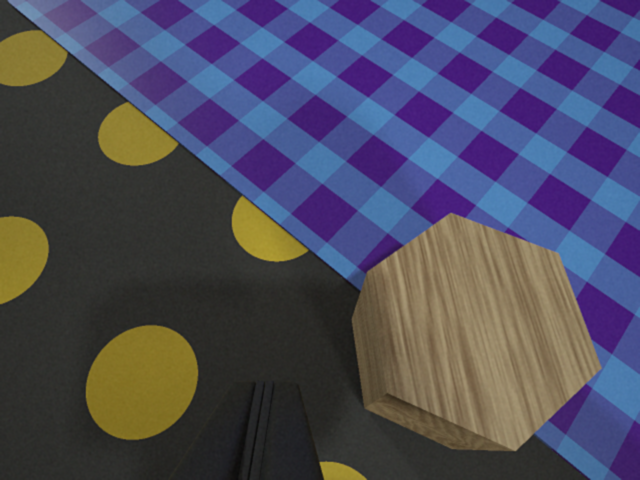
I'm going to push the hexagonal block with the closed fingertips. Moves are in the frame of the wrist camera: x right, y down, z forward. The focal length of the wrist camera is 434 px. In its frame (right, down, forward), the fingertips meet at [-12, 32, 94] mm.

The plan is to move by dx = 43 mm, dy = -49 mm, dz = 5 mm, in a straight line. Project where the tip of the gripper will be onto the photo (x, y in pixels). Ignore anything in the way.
[457, 164]

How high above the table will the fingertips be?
31 mm

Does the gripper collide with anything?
Yes.

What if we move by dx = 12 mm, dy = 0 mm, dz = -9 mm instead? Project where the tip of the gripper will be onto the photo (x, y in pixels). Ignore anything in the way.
[320, 403]

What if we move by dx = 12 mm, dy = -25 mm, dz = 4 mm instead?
[323, 272]
